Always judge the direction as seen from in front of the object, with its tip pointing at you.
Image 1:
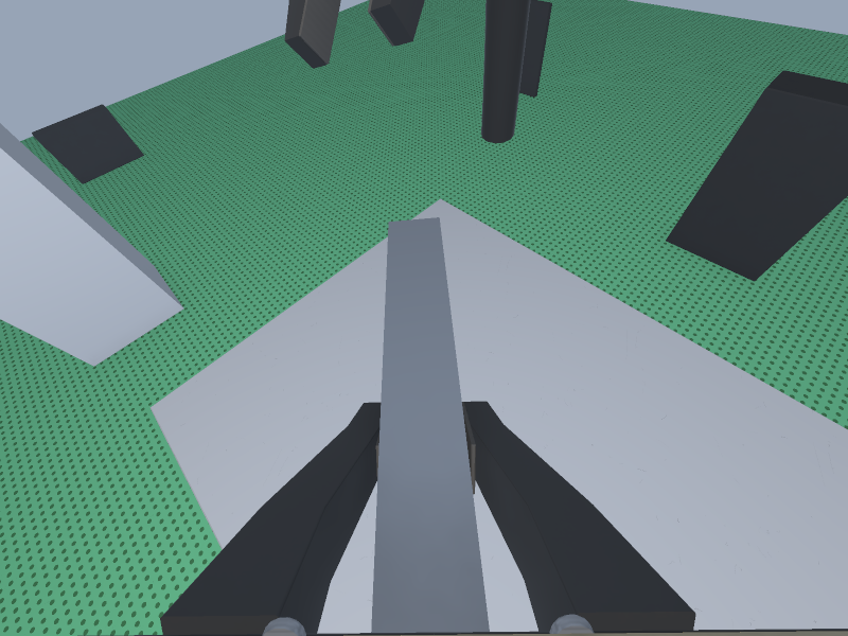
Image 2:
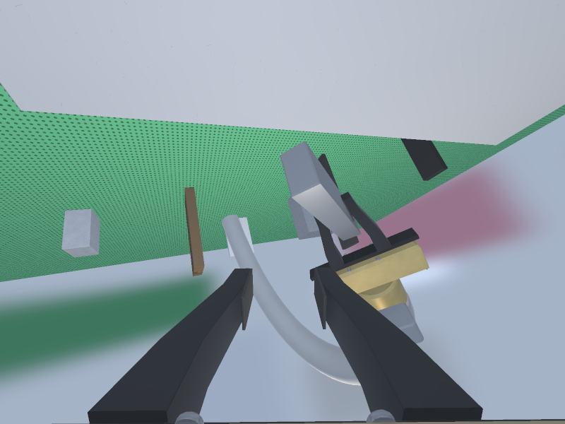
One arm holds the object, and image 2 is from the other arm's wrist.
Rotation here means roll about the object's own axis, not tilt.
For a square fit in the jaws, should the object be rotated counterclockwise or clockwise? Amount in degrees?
Counterclockwise, 4°
